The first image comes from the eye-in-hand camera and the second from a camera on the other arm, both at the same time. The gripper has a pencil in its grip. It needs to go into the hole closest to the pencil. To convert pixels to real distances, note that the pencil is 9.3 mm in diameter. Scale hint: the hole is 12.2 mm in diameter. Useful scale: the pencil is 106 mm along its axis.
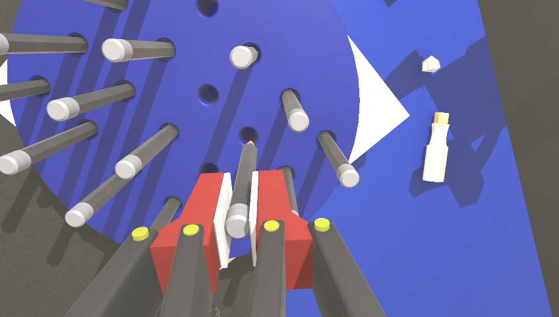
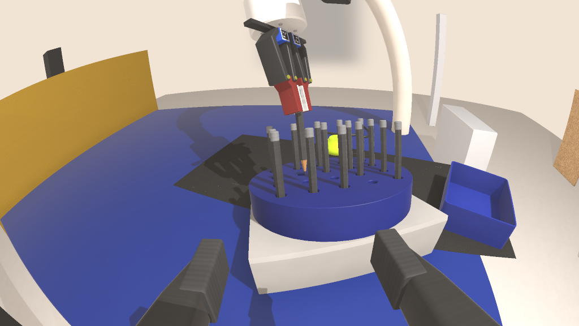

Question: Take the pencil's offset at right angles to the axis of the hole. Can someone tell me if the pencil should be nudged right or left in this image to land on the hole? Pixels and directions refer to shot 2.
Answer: It should be nudged right.
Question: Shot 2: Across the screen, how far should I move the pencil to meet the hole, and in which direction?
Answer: 1 mm to the right
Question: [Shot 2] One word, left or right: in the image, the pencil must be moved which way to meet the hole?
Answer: right
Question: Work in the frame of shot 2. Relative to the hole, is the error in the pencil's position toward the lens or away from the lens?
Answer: Toward the lens
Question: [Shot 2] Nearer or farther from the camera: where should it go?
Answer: farther
